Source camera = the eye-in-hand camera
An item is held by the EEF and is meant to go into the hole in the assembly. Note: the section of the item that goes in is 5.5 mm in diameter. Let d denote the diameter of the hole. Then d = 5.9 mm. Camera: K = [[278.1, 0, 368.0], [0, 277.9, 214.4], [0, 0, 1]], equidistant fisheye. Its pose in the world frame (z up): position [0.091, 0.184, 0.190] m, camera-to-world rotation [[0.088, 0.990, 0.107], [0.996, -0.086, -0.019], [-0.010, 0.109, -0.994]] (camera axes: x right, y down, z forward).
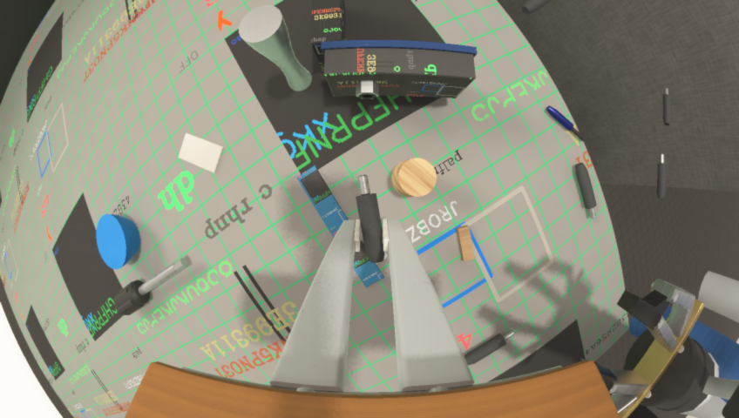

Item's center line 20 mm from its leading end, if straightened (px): (362, 211)
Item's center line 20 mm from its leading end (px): (368, 211)
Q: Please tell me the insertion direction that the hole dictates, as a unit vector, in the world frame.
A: [-1.00, 0.08, 0.00]
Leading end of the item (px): (362, 175)
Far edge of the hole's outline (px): (367, 97)
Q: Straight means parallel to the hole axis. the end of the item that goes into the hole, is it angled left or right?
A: left
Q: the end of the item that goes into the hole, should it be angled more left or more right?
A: right
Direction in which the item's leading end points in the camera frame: [-0.17, -0.98, -0.11]
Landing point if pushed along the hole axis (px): (361, 95)
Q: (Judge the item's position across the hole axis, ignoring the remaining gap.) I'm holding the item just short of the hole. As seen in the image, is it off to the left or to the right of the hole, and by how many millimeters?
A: To the left, 3.0 mm
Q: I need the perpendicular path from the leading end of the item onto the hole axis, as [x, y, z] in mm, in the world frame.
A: [0.2, 3.0, -1.1]
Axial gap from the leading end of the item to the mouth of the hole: 45.2 mm
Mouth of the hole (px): (367, 96)
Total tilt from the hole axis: 10 deg
